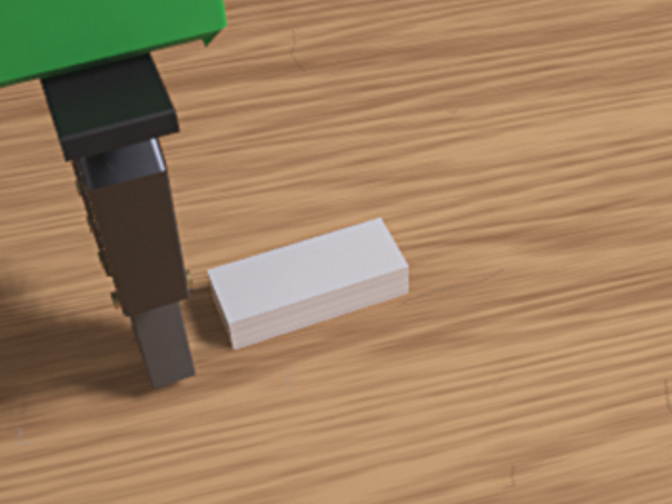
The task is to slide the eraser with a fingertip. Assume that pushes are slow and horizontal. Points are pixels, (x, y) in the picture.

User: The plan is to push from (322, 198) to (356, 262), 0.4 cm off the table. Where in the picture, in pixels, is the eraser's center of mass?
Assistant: (309, 281)

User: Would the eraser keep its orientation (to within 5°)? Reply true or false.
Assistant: false
